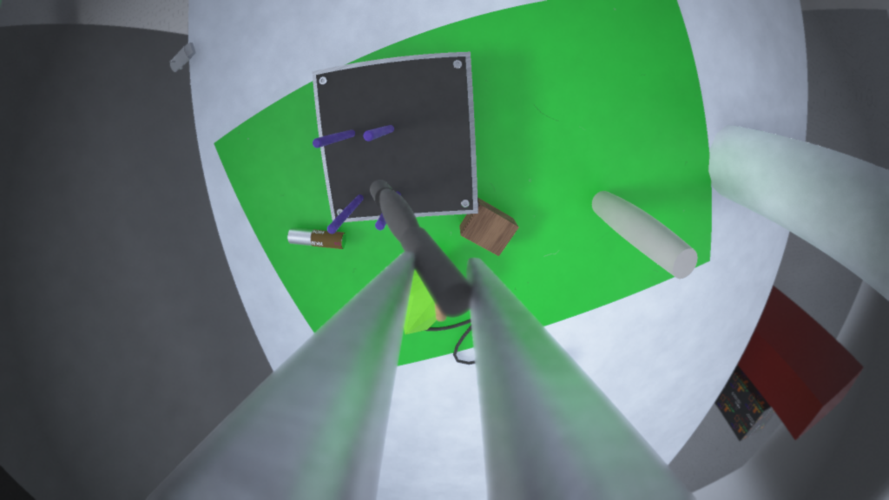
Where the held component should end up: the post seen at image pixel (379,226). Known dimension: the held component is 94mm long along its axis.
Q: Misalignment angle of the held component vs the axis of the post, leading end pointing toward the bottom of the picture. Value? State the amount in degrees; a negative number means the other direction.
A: -1
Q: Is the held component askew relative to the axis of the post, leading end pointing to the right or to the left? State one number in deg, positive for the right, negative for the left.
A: -21
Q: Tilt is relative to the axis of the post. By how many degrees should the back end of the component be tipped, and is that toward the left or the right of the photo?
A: 21°, toward the left.
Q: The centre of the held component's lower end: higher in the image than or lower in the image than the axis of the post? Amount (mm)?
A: 20.9 mm higher
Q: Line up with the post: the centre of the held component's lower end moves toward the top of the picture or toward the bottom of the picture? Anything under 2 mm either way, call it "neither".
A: Down
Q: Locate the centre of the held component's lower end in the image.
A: [379, 189]
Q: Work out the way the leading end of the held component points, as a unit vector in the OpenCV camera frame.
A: [-0.35, -0.41, 0.84]
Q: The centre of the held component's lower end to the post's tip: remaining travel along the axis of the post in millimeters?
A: 6.9 mm
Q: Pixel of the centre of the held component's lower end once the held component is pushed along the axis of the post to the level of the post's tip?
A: [382, 185]
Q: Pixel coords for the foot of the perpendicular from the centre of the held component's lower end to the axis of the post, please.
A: [376, 231]
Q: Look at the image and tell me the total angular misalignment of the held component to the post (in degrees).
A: 21
